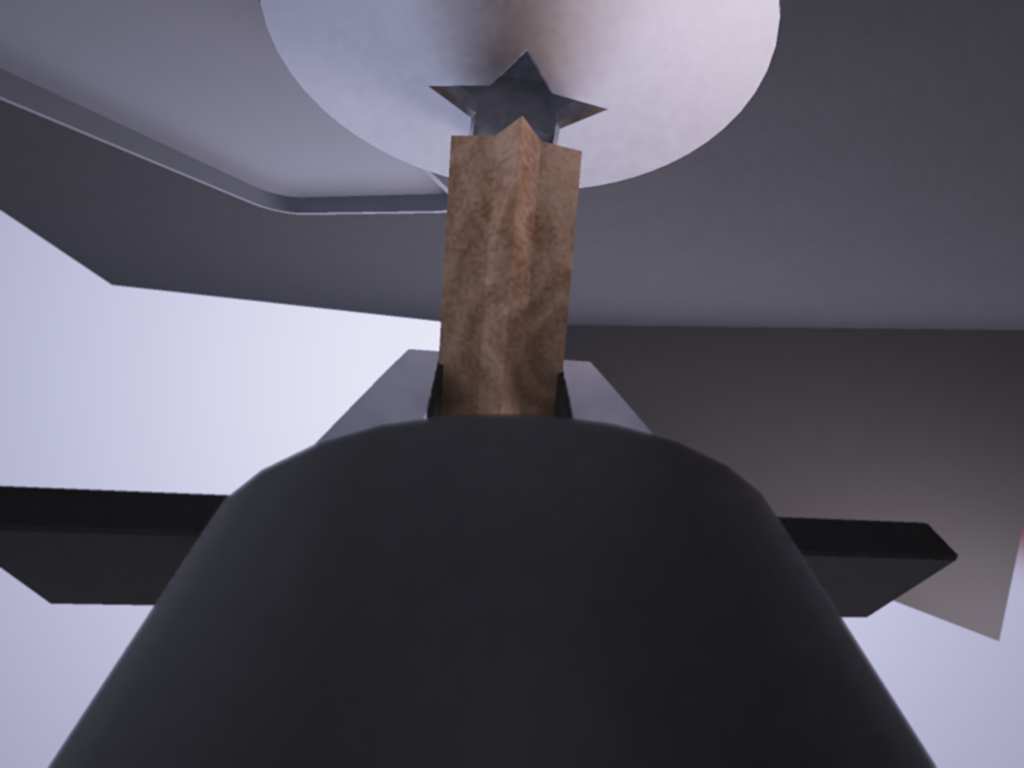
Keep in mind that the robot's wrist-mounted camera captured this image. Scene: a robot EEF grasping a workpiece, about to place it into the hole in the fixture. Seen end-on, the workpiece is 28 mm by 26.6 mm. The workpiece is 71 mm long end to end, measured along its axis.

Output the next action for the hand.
It's lined up and straight, so push it straight in.
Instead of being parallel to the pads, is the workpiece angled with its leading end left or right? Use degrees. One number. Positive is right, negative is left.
0
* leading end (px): (515, 153)
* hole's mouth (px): (517, 115)
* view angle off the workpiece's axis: 65°
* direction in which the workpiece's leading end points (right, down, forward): [0.07, -0.99, -0.10]
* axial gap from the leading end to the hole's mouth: 8 mm
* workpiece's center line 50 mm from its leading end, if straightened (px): (499, 376)
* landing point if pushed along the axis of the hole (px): (518, 115)
